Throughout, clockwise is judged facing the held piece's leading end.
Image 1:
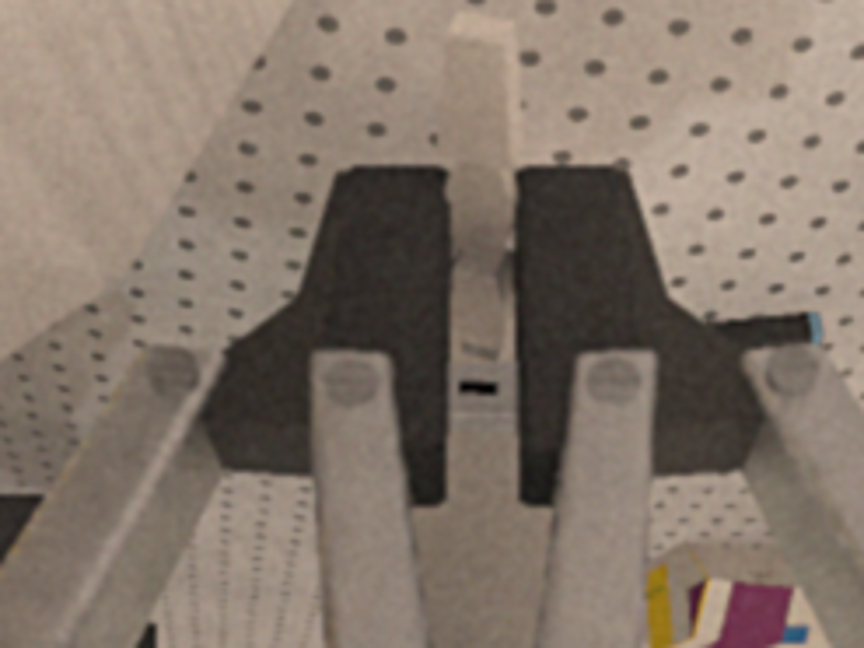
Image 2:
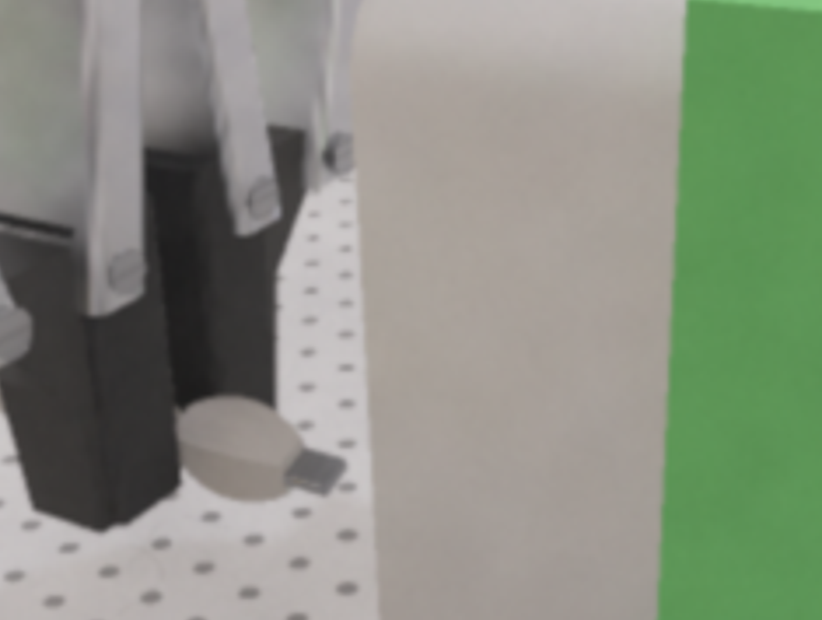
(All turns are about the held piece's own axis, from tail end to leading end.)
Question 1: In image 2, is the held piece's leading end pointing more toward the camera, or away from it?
toward
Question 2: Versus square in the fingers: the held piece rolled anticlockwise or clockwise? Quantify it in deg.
18° anticlockwise
